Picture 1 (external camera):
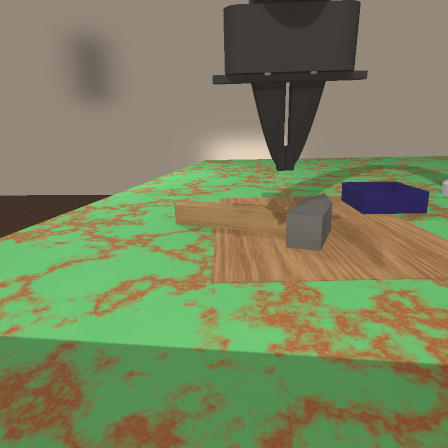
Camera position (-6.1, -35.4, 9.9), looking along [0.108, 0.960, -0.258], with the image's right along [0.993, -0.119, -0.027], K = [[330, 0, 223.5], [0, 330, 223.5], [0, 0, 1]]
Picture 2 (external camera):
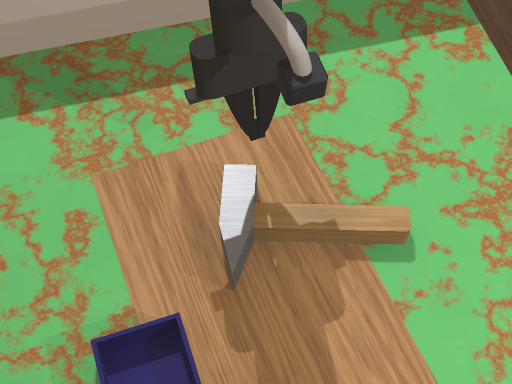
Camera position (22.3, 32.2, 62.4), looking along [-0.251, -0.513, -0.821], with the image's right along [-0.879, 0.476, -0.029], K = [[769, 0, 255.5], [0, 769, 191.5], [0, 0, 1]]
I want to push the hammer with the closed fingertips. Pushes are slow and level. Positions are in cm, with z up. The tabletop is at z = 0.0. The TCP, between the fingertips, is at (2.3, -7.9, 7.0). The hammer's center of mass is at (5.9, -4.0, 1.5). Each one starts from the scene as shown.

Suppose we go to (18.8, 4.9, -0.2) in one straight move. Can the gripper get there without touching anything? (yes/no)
no

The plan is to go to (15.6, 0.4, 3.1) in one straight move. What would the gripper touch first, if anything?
Nothing

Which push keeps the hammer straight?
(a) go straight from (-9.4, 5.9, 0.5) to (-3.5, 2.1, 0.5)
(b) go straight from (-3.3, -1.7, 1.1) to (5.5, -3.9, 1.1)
(a)

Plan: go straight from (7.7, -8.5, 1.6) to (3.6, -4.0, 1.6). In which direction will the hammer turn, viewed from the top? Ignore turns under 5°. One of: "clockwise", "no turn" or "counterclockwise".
clockwise

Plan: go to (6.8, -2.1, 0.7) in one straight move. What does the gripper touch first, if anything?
The hammer

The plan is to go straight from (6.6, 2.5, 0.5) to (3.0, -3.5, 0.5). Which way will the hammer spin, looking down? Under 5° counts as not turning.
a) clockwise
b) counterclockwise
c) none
b

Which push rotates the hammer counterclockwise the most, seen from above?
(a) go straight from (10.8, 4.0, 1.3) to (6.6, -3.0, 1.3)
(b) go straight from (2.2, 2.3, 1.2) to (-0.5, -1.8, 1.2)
(b)

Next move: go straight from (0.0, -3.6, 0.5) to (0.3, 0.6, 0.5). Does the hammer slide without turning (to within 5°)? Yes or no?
No
